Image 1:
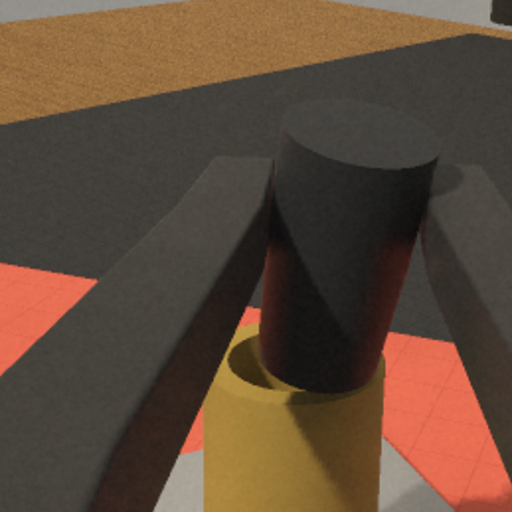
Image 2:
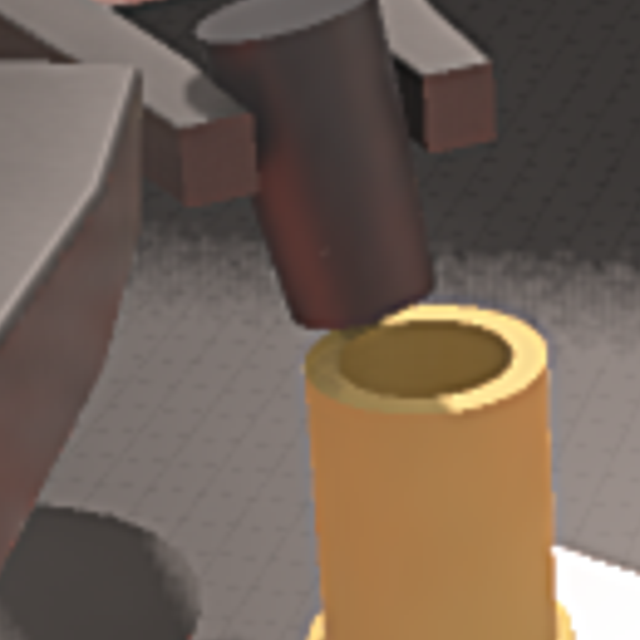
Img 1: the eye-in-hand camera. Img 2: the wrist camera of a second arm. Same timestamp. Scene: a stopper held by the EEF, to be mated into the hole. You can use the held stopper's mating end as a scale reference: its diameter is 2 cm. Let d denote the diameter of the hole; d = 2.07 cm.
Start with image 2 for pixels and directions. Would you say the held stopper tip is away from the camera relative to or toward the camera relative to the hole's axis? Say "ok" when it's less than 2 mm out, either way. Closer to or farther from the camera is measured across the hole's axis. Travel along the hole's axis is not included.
Away
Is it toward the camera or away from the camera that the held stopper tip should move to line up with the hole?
Toward
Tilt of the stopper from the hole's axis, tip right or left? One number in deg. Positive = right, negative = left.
+10.7
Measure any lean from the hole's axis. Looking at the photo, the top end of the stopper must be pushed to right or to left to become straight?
right
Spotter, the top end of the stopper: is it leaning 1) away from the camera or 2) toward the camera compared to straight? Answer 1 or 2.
1
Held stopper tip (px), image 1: (317, 355)
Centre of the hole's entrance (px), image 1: (294, 358)
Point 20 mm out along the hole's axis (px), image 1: (296, 238)
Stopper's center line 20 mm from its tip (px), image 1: (340, 237)
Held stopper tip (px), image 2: (363, 298)
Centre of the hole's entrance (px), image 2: (425, 357)
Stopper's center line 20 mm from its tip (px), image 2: (321, 141)
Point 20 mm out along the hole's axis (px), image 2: (416, 200)
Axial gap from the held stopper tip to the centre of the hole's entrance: 5.1 mm
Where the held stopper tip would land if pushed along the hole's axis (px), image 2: (366, 337)
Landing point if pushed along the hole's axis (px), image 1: (316, 386)
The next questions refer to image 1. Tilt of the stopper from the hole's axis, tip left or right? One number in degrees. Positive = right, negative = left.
-7.8
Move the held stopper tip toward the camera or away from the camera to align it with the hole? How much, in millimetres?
8.6 mm away
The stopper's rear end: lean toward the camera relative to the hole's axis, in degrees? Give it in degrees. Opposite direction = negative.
+8.7
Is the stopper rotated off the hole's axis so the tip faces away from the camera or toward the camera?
Away
